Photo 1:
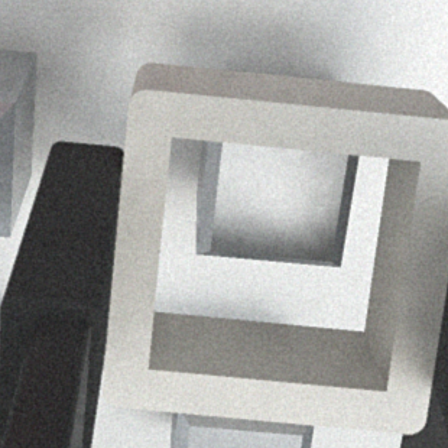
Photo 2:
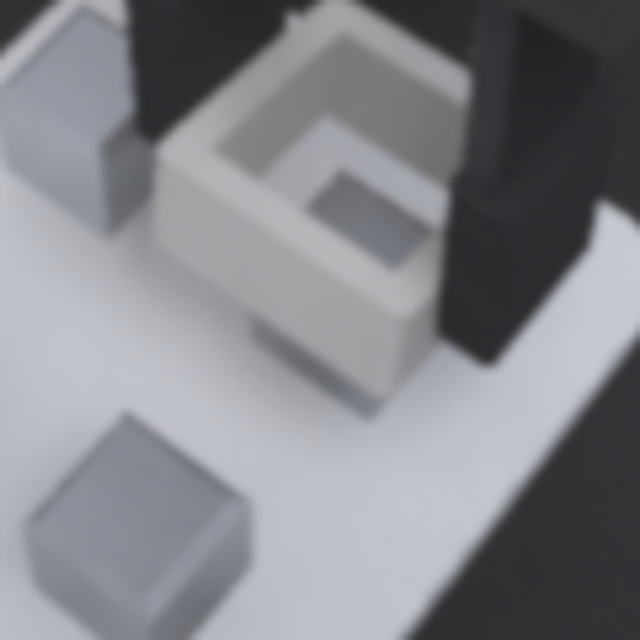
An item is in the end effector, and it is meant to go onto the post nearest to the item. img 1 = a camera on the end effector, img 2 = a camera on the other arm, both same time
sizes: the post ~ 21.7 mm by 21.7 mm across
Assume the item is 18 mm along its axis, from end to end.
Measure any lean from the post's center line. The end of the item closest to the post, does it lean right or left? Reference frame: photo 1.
It leans left.

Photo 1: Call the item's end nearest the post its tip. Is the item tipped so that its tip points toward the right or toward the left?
Its tip points toward the left.

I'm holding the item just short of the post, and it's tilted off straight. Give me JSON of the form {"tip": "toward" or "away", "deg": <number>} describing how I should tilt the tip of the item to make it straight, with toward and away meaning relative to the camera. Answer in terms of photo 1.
{"tip": "toward", "deg": 10}

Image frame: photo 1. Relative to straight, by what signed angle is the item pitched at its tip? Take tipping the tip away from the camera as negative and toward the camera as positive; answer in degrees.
-10°

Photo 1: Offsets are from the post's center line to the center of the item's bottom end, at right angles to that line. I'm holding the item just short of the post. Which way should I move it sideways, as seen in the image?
Right.

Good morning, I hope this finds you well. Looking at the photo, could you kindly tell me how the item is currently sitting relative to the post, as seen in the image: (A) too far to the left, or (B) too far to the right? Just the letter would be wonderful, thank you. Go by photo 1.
A

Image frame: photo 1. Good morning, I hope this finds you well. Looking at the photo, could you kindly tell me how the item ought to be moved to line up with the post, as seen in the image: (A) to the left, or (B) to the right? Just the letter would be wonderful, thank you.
B
